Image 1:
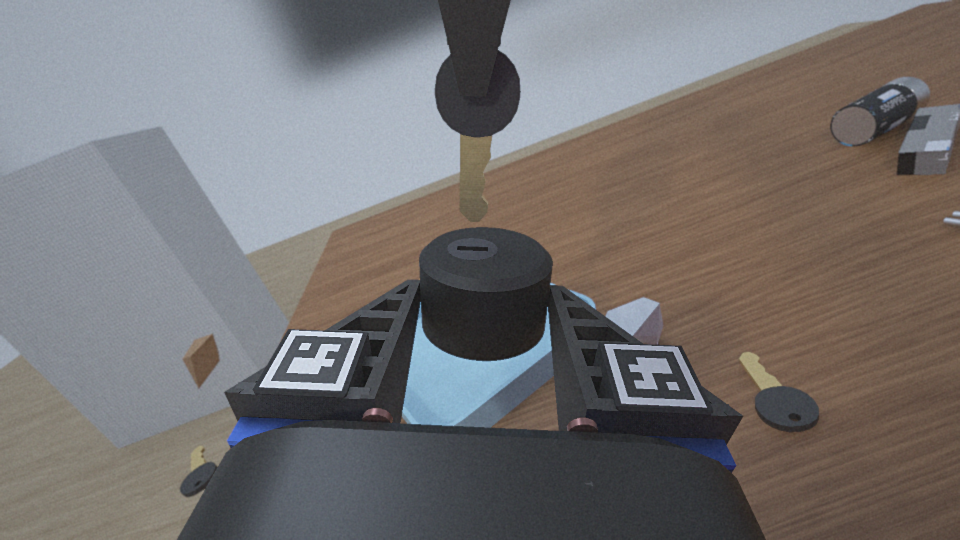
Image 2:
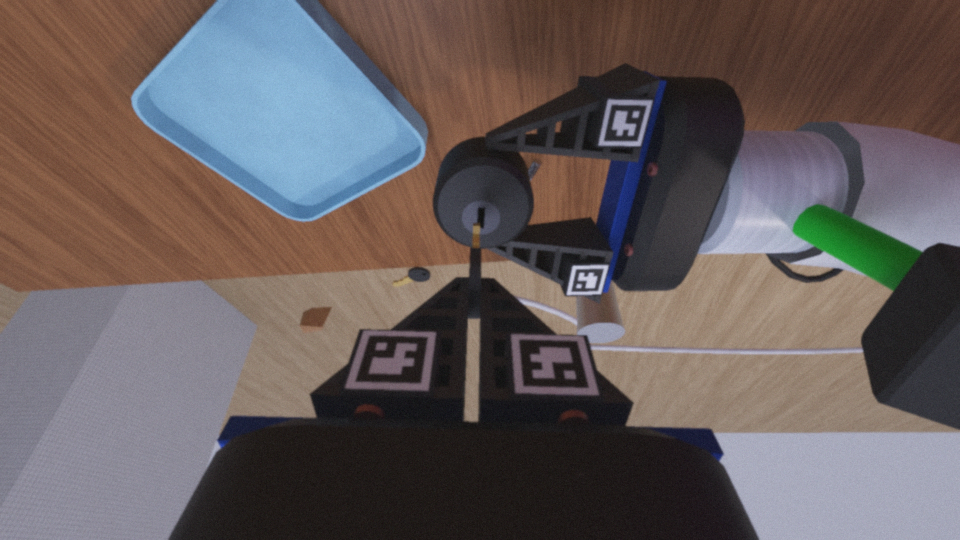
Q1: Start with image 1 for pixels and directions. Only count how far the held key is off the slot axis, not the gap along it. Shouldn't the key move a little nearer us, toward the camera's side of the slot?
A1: Yes
